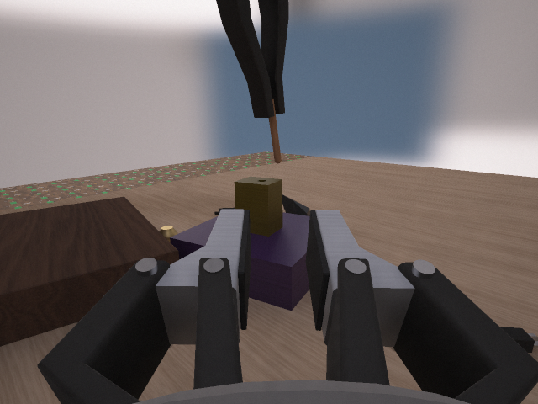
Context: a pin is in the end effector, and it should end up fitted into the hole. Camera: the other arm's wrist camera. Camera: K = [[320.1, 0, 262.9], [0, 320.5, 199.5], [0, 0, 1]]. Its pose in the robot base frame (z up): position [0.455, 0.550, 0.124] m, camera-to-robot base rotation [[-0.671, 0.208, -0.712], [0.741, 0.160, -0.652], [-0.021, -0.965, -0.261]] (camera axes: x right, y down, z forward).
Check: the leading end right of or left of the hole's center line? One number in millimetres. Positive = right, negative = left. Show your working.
Leading end at (278,163), hole at (262,180)
Gap along the axis ≈ 6.9 mm
Pushed straight in, it lands at (278,170)
Its miss has a component of 16.4 px right
Scale that way ≈ 1.16 px/mm
Offset = 16.4 / 1.16 = 14.1 mm
So: +14.1
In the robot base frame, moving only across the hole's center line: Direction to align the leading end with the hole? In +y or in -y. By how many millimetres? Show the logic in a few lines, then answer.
Move right ≈ -14.0 mm, along [-0.66, 0.75, 0.00]
Move away from the camera ≈ -44.1 mm, along [-0.75, -0.66, 0.00]
y: -14.0 × 0.75 + -44.1 × -0.66 = 18.6 mm
So: 18.6 mm +y
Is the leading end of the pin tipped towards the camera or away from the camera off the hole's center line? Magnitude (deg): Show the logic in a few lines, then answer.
If it were straight, the pin would be seen about 81° from end-on
It's seen about 74° from end-on
Its back end leans 81 - 74 = 7° towards the camera, so its leading end points away from the camera
So: 7 degrees away
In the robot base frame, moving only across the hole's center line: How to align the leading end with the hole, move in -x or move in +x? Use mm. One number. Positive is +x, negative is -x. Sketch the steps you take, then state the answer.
Move right ≈ -14.0 mm, along [-0.66, 0.75, 0.00]
Move away from the camera ≈ -44.1 mm, along [-0.75, -0.66, 0.00]
x: -14.0 × -0.66 + -44.1 × -0.75 = 42.3 mm
So: +42.3
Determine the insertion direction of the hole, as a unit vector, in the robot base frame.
[0.00, 0.00, -1.00]
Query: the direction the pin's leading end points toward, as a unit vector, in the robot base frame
[-0.18, 0.00, -0.98]
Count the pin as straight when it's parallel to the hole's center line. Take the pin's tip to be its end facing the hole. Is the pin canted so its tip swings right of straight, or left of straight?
Right
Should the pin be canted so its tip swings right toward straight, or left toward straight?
Left
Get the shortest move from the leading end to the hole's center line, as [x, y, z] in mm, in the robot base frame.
[42.5, 18.3, 0.0]
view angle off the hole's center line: 78 degrees
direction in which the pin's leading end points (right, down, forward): [0.15, 0.91, 0.38]
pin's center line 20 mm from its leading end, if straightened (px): (278,141)
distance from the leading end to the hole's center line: 46.2 mm
